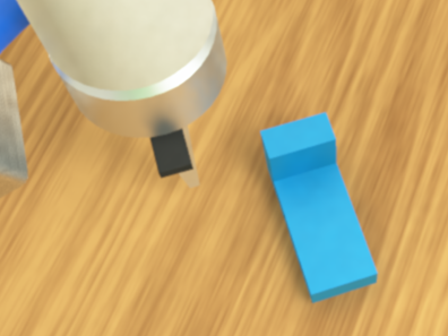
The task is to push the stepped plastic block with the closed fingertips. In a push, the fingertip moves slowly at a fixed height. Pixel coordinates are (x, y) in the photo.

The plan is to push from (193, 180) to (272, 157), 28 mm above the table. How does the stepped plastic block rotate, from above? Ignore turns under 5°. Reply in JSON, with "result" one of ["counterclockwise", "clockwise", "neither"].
{"result": "clockwise"}
